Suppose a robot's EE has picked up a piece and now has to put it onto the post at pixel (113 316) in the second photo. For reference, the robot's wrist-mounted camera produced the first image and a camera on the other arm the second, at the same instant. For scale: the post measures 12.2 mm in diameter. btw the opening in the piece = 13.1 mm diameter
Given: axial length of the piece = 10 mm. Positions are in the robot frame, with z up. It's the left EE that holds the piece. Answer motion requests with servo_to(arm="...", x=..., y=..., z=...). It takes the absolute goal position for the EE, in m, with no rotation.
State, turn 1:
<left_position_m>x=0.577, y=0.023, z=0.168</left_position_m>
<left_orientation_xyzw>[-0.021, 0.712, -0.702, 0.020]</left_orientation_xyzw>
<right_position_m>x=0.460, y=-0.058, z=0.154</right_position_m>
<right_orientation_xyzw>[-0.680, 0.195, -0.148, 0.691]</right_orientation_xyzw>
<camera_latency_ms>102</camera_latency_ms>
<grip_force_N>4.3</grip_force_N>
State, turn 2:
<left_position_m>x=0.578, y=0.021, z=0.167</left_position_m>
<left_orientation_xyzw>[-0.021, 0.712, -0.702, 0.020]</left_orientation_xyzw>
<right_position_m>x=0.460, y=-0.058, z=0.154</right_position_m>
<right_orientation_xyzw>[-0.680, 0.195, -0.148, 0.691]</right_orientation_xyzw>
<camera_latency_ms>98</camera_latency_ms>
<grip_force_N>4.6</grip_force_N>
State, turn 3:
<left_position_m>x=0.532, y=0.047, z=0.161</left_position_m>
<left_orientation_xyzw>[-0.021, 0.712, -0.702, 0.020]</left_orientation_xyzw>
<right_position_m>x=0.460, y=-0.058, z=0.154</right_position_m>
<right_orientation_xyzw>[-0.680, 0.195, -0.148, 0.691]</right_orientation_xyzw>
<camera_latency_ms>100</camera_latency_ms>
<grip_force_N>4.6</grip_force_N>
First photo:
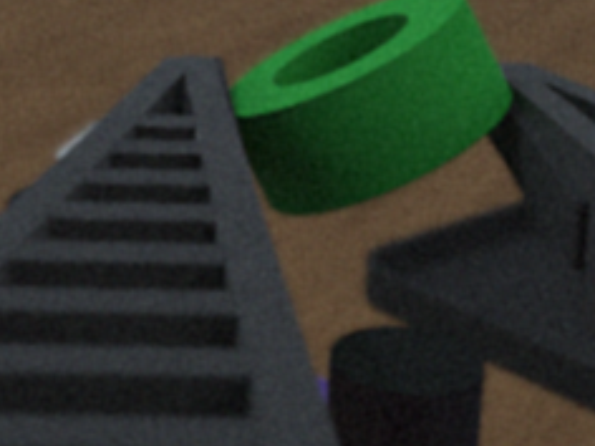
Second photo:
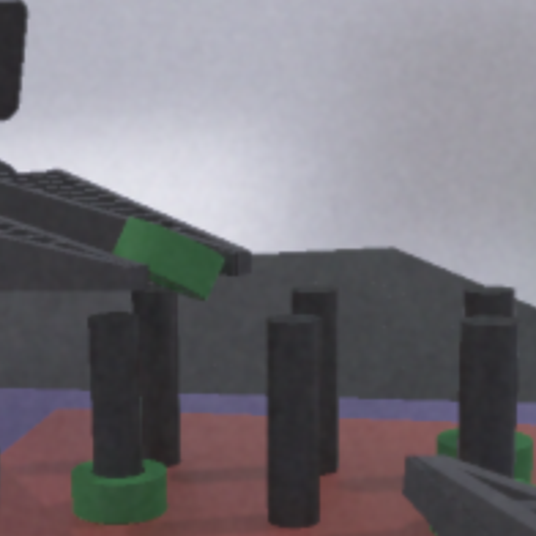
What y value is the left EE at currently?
0.047 m

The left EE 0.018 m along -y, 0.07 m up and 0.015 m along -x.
servo_to(arm="left", x=0.517, y=0.029, z=0.231)
